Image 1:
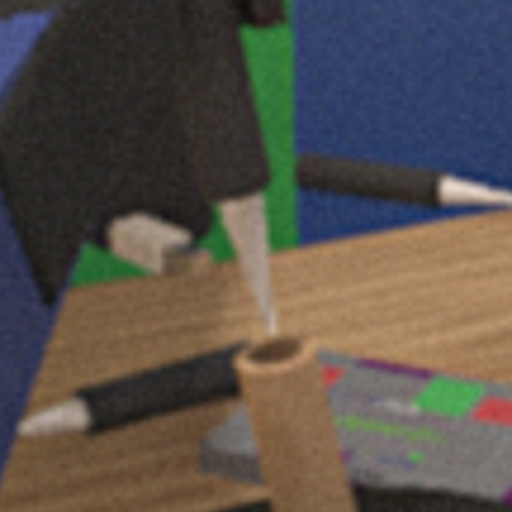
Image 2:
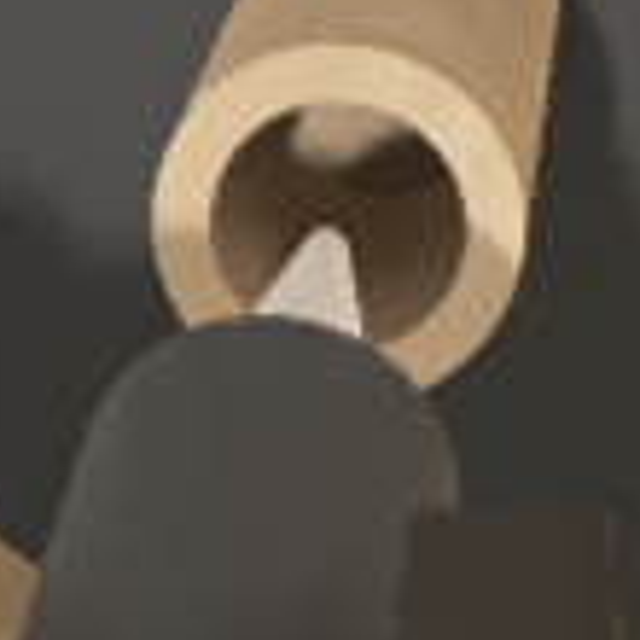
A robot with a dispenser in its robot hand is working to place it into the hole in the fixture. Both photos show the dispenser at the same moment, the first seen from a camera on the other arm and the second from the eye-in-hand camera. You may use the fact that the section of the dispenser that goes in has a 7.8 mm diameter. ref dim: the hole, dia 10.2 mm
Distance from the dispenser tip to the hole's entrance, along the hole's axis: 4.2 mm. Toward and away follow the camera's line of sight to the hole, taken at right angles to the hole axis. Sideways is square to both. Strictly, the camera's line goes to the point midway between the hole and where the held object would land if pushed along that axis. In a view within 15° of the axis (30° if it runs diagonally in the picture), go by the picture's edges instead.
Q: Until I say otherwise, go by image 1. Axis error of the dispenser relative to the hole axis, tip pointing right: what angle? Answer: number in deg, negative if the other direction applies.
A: 1
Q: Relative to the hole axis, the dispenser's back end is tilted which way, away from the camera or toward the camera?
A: away
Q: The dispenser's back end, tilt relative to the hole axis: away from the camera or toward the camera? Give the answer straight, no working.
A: away
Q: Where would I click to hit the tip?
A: (271, 330)
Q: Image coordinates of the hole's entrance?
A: (275, 352)
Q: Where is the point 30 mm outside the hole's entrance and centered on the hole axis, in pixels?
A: (240, 191)
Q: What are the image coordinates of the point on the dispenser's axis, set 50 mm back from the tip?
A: (207, 49)
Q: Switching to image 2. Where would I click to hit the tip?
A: (326, 249)
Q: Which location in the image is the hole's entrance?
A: (338, 227)
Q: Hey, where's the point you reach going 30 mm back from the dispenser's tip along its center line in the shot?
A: (259, 534)
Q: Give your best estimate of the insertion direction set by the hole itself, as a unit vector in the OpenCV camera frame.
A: [0.00, -0.33, 0.94]
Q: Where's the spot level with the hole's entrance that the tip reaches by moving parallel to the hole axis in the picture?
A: (334, 221)
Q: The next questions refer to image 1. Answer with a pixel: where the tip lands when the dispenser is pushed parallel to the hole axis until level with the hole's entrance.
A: (277, 352)
